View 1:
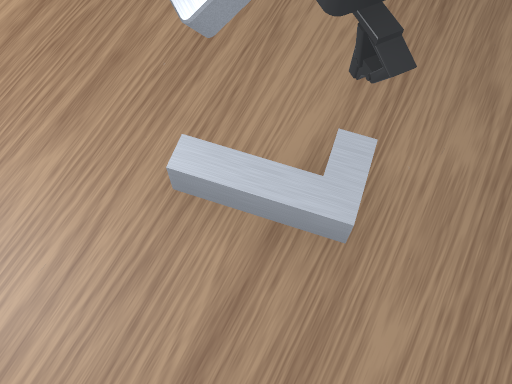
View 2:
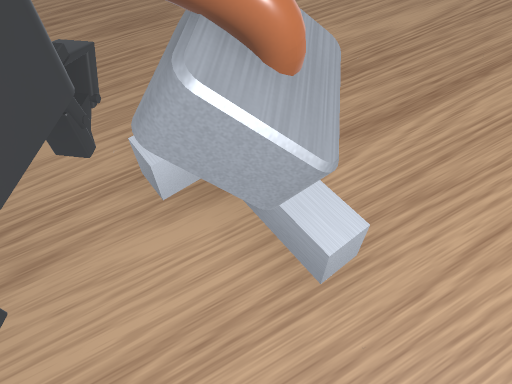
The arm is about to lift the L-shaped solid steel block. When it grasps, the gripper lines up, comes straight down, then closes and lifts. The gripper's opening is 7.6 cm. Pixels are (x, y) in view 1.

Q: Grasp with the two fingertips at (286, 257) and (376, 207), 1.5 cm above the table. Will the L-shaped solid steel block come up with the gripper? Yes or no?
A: No
